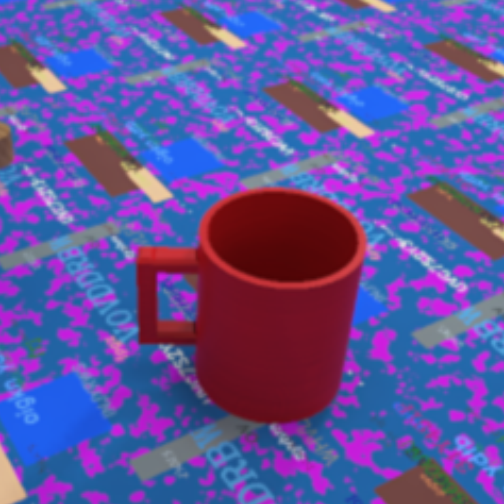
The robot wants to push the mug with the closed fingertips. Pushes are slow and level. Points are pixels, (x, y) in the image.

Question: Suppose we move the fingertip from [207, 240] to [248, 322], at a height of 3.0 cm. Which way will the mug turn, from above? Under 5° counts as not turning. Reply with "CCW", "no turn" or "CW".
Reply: CCW
